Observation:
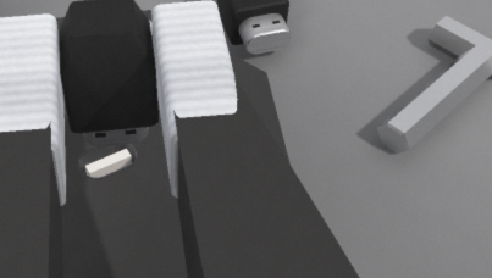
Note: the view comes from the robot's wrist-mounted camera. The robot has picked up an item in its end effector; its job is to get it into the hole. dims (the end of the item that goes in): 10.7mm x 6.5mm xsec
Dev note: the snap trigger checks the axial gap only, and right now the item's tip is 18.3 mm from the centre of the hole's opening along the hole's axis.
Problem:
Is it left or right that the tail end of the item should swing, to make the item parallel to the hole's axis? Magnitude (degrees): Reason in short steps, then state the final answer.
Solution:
Lower end at [115, 130]
20 mm back along its center line: [105, 40]
If it were straight, that would be at [108, 44]
The difference has a component of 2.5 px left
At about 6.86 px/mm, that's 2.5 / 6.86 = 0.4 mm
Its tail end leans asin(0.4 / 20) = 1° that way, so its lower end points right
Answer: 1 degree right

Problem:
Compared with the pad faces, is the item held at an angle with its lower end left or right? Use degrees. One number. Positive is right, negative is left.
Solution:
1

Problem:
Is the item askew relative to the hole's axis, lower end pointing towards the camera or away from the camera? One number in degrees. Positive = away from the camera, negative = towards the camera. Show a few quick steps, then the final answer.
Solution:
Lower end at [115, 130]
20 mm back along its center line: [105, 40]
If it were straight, that would be at [108, 44]
The difference has a component of 3.7 px away from the camera
At about 4.8 px/mm, that's 3.7 / 4.8 = 0.8 mm
Its tail end leans asin(0.8 / 20) = 2° that way, so its lower end points towards the camera
Answer: -2

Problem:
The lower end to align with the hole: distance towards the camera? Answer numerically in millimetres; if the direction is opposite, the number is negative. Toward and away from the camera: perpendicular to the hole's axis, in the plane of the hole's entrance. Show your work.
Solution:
Lower end at [115, 130], hole at [108, 158]
Gap along the axis ≈ 18.3 mm
Pushed straight in, it lands at [121, 195]
Its miss has a component of 38.2 px towards the camera
Scale that way ≈ 4.44 px/mm
Offset = 38.2 / 4.44 = 8.6 mm
Answer: -8.6

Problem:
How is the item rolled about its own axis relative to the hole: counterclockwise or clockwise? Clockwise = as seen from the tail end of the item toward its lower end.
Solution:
Clockwise

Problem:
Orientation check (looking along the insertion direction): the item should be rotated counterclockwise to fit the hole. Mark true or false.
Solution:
True

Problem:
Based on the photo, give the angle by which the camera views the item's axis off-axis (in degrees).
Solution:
41

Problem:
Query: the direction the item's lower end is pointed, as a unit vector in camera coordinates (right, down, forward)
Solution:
[0.11, 0.71, 0.70]

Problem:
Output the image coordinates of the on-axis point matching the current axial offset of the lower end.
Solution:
[101, 93]

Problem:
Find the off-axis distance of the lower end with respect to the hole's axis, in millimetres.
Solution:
8.8
